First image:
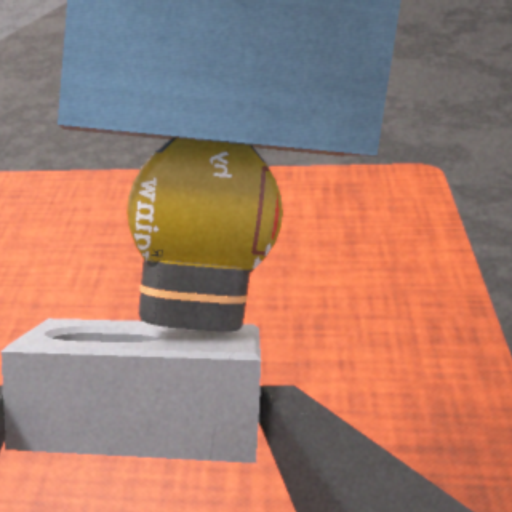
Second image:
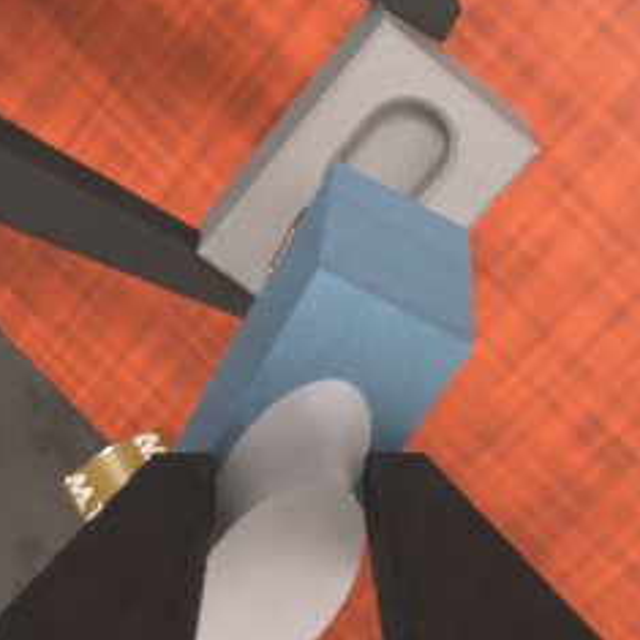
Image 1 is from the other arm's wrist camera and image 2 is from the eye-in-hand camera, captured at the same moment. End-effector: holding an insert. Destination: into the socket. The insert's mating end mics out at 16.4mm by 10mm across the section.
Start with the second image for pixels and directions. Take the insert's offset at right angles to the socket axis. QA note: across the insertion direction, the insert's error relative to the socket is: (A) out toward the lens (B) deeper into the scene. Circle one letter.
B
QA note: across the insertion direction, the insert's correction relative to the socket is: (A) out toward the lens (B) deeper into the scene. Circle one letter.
A
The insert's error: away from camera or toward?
Away from the camera.
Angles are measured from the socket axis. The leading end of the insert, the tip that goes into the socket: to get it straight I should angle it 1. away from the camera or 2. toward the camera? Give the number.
1
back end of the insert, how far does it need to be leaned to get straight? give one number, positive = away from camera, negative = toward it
-3°
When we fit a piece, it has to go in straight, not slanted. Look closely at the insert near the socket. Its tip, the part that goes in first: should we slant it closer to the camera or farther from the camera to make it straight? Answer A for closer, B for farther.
B
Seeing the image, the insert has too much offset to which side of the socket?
The left
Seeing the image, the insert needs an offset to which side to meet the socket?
The right
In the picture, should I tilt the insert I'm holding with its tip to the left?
Yes
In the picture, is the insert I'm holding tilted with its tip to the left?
No
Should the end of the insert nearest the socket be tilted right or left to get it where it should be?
left
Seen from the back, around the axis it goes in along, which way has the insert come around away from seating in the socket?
Counterclockwise
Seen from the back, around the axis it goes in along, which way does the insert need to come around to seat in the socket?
Clockwise
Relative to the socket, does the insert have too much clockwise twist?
No.
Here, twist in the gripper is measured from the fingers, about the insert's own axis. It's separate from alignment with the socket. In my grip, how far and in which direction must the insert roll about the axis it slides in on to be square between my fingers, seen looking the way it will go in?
27° counterclockwise
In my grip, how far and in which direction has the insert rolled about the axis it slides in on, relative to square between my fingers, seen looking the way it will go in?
27° clockwise
